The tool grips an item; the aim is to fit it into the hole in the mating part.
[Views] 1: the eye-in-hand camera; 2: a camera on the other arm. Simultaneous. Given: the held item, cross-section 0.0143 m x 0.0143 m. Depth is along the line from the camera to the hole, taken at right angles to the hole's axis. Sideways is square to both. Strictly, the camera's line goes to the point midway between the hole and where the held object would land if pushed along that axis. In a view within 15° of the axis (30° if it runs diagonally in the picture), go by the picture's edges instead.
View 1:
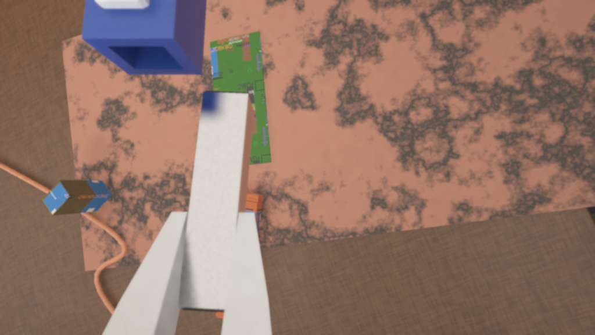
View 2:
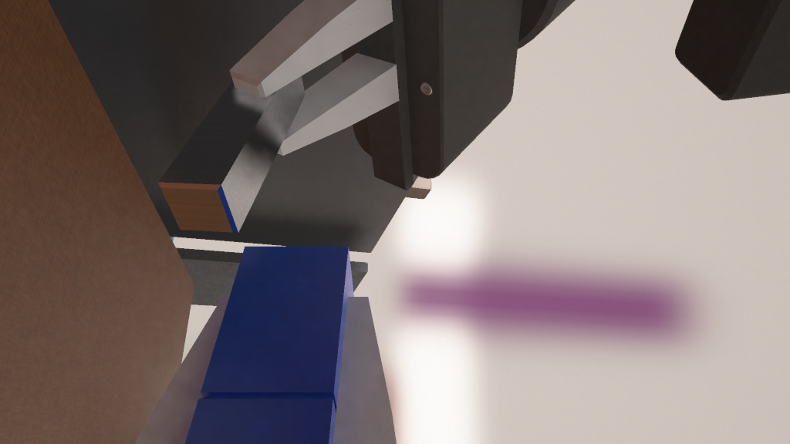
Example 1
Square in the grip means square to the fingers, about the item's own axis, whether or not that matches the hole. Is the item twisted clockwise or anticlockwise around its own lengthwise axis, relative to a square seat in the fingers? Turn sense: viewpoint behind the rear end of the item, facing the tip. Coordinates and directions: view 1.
anticlockwise
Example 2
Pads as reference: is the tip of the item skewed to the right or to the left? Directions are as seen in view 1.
right
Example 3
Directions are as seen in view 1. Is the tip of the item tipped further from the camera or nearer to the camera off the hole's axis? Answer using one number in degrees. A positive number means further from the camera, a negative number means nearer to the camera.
5
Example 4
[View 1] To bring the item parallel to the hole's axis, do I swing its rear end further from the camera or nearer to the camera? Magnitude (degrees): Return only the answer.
5° further
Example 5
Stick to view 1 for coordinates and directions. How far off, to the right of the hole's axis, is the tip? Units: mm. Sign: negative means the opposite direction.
24.7
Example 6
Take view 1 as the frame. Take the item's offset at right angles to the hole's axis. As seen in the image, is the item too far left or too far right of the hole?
Too far right
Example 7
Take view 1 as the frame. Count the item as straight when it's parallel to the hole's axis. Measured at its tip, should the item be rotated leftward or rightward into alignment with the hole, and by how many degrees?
Leftward, 3°
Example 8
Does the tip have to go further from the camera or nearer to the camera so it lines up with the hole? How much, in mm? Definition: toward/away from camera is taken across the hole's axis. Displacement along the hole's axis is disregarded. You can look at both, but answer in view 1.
14.2 mm nearer
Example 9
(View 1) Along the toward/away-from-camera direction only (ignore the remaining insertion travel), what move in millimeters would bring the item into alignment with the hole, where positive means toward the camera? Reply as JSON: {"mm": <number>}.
{"mm": 14.2}
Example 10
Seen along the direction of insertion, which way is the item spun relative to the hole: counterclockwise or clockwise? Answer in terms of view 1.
It's spun clockwise.
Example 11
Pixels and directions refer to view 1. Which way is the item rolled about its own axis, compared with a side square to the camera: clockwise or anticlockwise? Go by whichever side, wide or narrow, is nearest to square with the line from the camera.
anticlockwise
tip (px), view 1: x=230, y=99
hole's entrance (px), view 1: x=148, y=58
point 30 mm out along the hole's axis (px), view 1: x=139, y=164
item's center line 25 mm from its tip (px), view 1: x=222, y=172
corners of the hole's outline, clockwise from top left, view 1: x=107, y=46, x=163, y=46, x=184, y=69, x=135, y=69
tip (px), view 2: x=198, y=210
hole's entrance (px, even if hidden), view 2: x=303, y=279
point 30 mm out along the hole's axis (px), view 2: x=318, y=196
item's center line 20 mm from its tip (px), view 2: x=229, y=158
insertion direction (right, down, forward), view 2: [0.00, 0.70, -0.71]
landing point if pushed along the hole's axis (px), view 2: x=192, y=225
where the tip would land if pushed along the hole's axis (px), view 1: x=230, y=86
